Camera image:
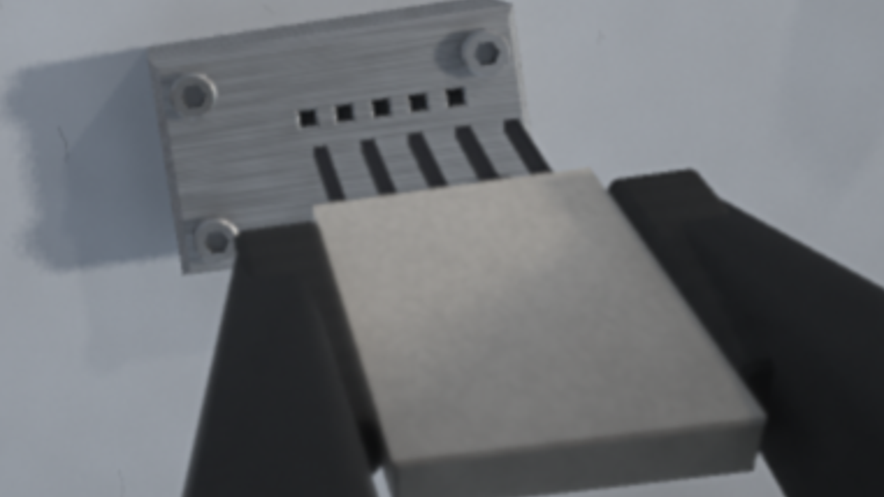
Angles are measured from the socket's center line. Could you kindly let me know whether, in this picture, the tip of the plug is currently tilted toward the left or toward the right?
The tip is tilted toward the left.
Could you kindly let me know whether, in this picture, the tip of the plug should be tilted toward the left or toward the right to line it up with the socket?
The tip should be tilted toward the right.
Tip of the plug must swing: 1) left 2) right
2
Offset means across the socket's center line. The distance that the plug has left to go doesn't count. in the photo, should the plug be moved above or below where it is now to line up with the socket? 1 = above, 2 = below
2
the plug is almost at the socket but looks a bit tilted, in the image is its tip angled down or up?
its tip is angled up.
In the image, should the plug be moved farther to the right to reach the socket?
Yes
